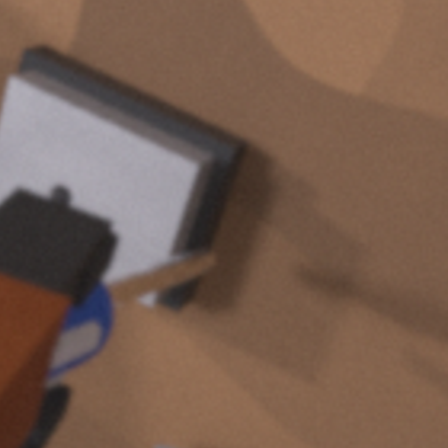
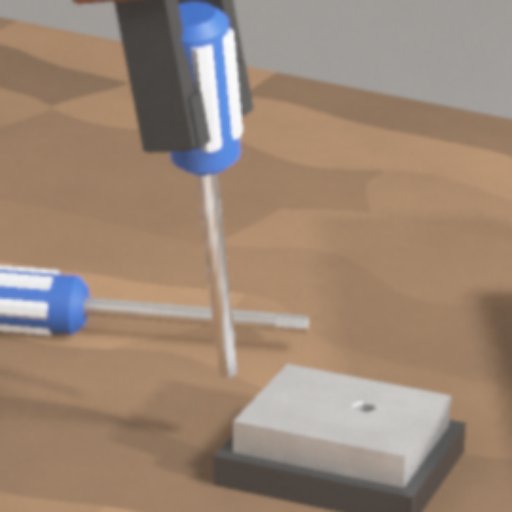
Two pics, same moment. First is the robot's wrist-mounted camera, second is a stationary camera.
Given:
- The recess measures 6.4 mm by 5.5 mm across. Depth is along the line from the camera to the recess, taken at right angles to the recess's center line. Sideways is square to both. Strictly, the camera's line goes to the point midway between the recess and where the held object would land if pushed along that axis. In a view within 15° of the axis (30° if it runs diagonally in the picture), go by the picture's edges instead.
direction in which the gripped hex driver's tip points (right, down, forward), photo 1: [0.10, -0.11, 0.99]
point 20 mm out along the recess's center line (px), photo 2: (367, 342)
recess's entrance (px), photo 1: (61, 196)
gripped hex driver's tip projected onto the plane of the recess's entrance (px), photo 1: (212, 254)
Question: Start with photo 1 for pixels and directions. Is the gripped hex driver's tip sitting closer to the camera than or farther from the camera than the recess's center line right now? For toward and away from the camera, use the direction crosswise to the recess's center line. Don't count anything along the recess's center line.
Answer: closer
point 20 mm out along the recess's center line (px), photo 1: (12, 219)
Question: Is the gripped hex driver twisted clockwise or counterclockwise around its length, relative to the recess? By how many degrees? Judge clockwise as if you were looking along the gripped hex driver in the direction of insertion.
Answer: Unclear from this view: probably between 17 degrees clockwise and 15 degrees counterclockwise. A closer look or another angle would help.
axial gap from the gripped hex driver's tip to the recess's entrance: 4.1 mm
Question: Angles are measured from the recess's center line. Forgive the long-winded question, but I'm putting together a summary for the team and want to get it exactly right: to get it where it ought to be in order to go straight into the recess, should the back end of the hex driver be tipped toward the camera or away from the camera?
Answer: Away
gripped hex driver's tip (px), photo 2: (227, 373)
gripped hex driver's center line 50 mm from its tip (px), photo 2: (213, 229)
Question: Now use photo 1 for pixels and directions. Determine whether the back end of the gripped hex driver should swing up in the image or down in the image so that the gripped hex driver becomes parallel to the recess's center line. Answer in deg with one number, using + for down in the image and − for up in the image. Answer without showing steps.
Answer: 7
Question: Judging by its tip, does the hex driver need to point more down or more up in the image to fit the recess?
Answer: up
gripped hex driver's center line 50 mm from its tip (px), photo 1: (119, 290)
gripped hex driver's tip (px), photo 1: (205, 259)
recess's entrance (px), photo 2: (364, 406)
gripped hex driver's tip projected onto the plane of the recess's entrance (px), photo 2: (227, 385)
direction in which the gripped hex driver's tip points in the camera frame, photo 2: [0.04, 0.86, 0.52]
